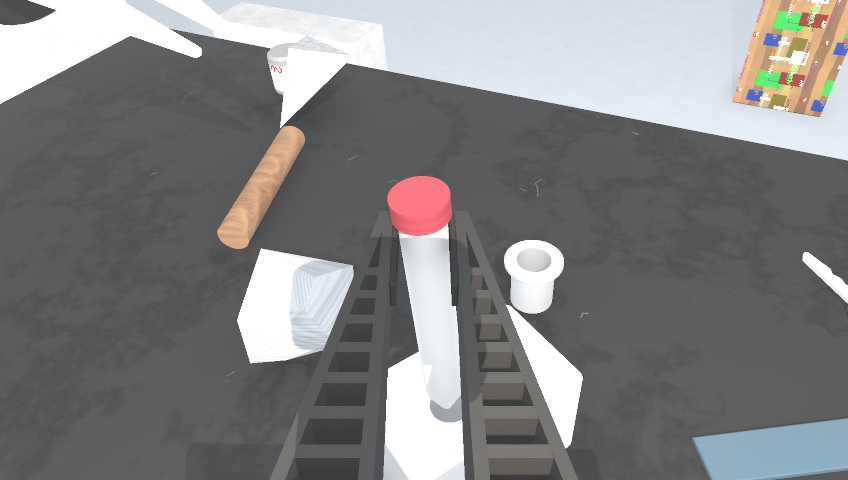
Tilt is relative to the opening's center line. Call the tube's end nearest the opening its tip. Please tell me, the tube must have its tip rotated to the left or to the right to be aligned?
To the left.

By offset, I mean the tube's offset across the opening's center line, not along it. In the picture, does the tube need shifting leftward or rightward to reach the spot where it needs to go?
It needs shifting rightward.

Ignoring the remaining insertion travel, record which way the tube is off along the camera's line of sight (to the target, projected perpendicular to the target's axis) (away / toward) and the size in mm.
Toward, 1.7 mm

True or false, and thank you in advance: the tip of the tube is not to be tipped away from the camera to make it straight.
True

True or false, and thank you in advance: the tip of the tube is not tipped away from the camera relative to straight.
False
